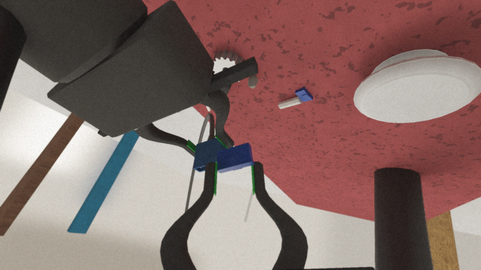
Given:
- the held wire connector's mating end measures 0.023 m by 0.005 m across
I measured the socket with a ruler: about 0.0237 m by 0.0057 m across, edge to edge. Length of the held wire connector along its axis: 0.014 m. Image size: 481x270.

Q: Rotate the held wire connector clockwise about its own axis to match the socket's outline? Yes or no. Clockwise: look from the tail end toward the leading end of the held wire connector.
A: no
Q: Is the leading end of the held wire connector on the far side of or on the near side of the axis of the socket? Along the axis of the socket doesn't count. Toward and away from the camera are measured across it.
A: near side
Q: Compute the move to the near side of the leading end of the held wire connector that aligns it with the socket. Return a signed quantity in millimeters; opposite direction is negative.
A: -31.2
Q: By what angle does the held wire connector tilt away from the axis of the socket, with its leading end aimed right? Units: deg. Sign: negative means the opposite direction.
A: -4
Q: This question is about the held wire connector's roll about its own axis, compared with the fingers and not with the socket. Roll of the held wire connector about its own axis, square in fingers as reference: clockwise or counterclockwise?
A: counterclockwise
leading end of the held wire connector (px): (234, 148)
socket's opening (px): (209, 166)
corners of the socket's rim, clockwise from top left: (195, 168), (219, 162), (223, 164), (199, 171)
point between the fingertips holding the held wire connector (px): (234, 163)
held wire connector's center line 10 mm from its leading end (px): (234, 161)
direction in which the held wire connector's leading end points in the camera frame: [-0.08, -0.82, 0.56]
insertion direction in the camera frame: [-0.02, -0.81, 0.58]
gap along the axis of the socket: 0.8 mm
